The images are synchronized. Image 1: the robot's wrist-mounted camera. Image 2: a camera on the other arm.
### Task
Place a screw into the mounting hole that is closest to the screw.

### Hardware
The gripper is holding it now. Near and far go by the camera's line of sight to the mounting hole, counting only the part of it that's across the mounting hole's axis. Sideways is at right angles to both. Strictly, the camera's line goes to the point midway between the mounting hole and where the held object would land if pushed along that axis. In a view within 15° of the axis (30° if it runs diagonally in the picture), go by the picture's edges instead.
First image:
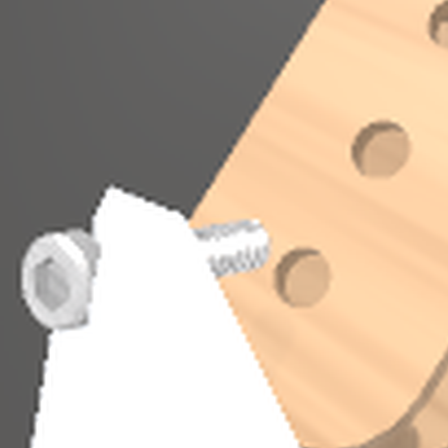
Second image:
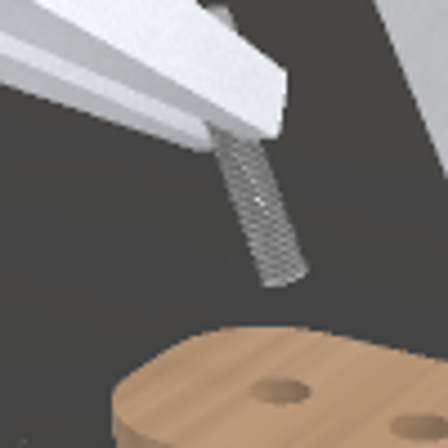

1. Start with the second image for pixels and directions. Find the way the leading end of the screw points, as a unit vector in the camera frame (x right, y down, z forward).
[0.36, 0.92, 0.15]

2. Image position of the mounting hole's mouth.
x=279, y=391

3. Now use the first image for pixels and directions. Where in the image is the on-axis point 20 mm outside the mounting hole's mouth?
x=216, y=230

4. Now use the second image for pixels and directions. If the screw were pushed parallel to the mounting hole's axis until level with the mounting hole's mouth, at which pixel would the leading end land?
x=284, y=390

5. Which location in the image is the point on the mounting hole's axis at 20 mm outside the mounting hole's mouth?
x=281, y=210

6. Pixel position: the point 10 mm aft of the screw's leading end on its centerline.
x=252, y=187

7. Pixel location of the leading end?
x=285, y=278

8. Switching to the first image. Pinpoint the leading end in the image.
x=250, y=244

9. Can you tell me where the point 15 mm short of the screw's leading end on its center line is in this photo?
x=156, y=262

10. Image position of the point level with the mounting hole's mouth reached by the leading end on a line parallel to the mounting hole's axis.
x=301, y=273

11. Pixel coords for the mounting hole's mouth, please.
x=301, y=277

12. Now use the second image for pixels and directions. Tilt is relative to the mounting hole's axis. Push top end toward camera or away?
toward
